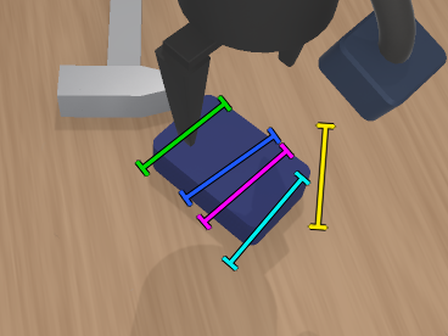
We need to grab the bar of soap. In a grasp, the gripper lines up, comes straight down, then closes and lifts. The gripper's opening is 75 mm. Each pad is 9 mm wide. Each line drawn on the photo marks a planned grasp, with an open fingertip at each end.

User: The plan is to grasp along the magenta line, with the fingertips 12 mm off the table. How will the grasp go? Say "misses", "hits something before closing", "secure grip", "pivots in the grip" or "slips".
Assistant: secure grip
